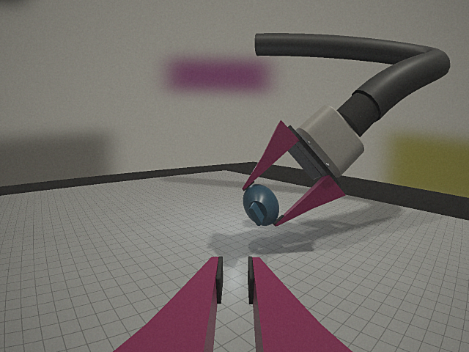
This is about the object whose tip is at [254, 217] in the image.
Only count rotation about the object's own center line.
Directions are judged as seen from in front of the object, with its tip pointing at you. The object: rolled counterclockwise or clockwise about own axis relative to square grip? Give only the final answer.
clockwise
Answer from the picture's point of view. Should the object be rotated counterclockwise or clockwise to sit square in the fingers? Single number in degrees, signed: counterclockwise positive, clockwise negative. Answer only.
11
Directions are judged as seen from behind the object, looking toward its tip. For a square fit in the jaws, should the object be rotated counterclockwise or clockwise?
clockwise
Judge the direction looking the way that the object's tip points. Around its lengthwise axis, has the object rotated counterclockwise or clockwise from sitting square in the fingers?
counterclockwise
